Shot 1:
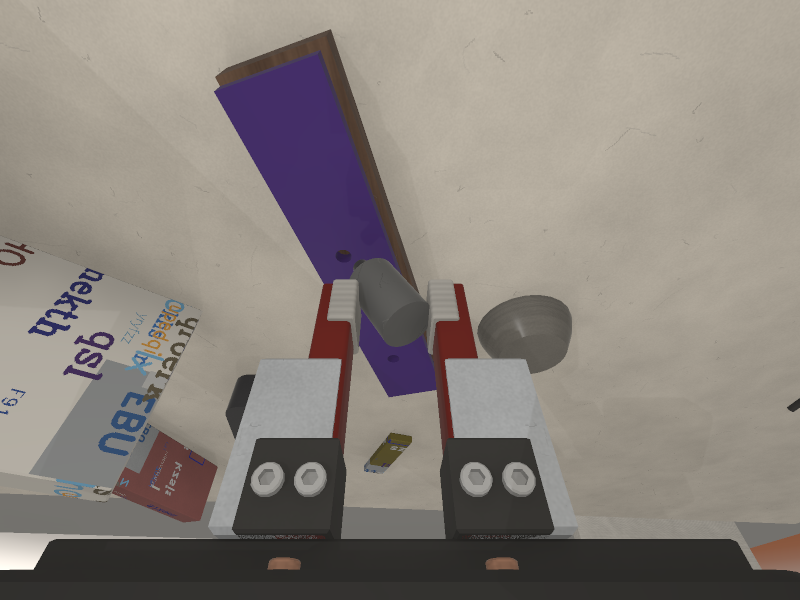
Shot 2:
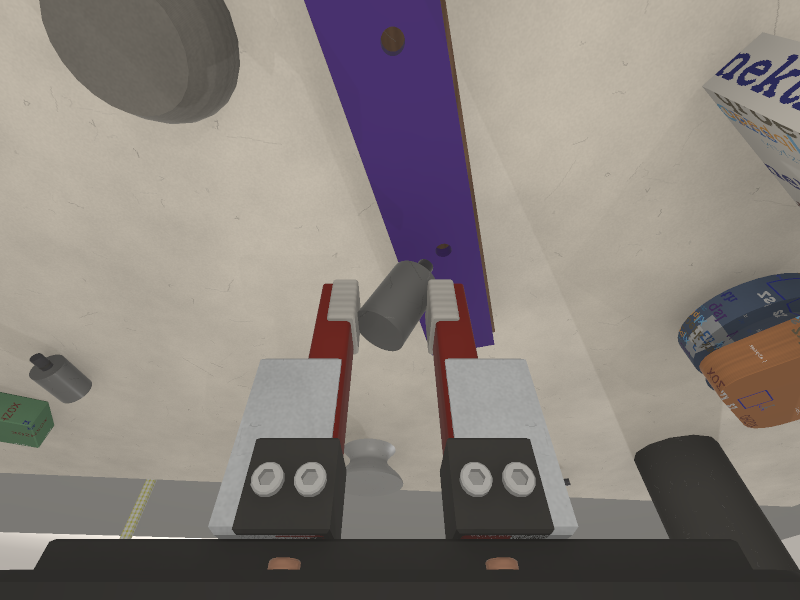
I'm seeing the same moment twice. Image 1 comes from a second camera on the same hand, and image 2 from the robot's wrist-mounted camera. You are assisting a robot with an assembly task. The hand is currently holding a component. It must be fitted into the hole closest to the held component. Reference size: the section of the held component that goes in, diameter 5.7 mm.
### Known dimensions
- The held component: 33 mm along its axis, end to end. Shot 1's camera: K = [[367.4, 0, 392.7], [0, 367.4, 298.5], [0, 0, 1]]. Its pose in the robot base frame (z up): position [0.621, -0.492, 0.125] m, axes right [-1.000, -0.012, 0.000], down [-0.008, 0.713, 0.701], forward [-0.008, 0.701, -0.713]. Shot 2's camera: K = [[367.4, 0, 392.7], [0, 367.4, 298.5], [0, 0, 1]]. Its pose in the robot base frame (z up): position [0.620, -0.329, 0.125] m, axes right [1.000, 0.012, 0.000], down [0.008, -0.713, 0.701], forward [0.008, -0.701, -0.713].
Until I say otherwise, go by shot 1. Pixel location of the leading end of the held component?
(360, 266)

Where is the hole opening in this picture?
(343, 256)

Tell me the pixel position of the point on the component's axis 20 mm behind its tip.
(387, 299)

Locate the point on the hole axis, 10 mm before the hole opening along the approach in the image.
(340, 274)

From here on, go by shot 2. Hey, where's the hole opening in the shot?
(443, 250)

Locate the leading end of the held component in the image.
(426, 265)

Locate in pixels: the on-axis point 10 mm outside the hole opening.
(446, 268)

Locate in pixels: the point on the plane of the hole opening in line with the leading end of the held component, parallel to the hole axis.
(424, 253)

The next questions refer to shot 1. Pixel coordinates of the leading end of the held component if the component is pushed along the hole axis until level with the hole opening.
(361, 253)

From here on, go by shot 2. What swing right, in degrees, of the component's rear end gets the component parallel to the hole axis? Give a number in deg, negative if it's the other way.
29

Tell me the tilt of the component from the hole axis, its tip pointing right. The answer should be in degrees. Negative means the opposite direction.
29

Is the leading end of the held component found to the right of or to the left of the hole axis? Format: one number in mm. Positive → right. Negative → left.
-6.7

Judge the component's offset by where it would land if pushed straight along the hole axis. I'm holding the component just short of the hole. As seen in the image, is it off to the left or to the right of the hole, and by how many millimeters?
To the left, 6.7 mm

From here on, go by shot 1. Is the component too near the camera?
Yes

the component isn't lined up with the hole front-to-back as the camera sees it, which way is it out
forward, toward the camera
